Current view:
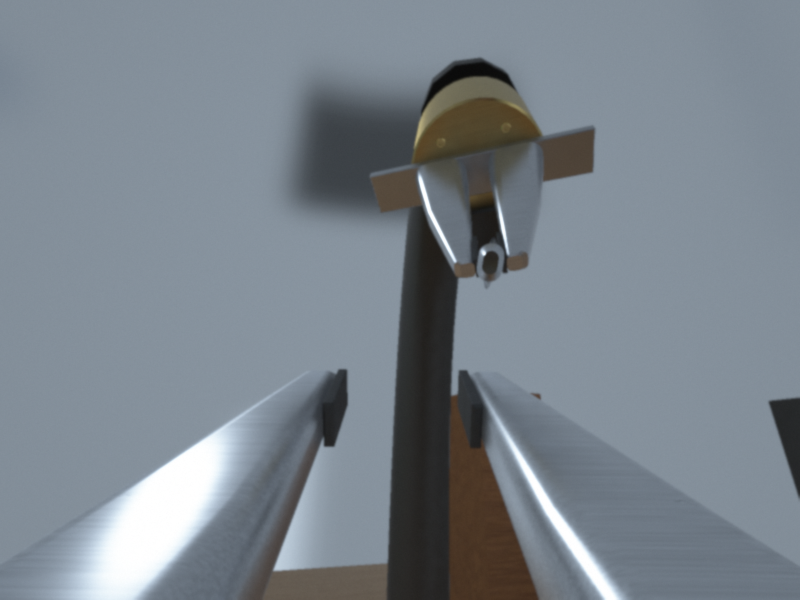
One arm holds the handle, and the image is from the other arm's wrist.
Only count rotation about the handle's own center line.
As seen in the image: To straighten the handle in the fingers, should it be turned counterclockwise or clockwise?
counterclockwise
